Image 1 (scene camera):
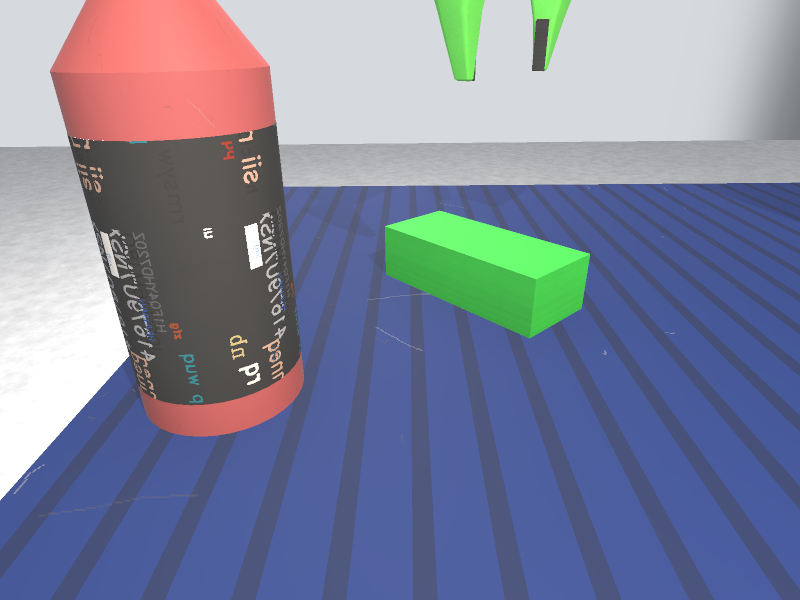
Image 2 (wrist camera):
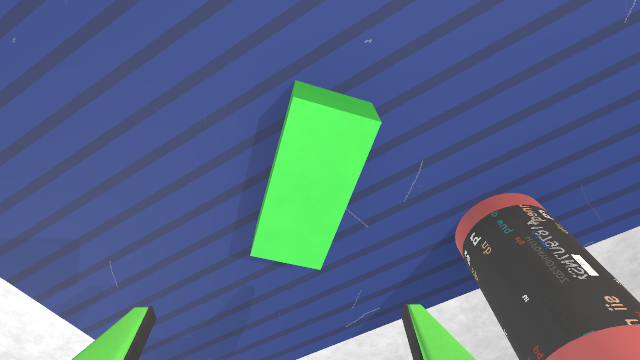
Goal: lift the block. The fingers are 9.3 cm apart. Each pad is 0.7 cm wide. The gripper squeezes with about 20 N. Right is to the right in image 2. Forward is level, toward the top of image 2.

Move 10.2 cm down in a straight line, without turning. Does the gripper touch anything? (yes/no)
no
